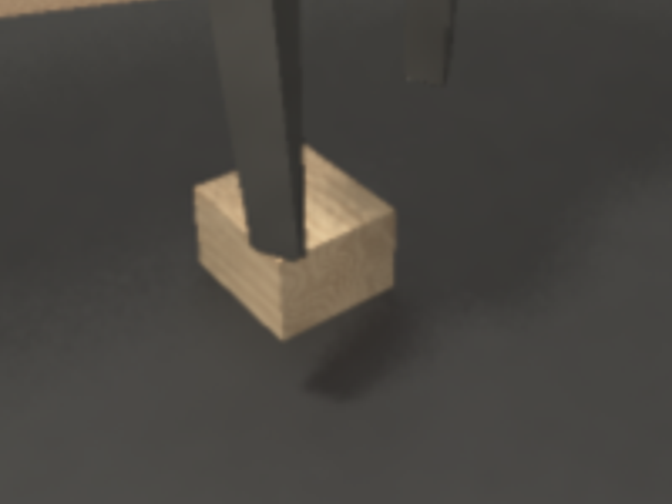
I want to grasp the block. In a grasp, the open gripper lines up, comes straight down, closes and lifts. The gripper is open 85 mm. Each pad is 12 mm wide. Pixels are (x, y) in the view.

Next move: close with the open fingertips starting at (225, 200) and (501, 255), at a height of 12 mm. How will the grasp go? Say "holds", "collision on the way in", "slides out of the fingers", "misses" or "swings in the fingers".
slides out of the fingers
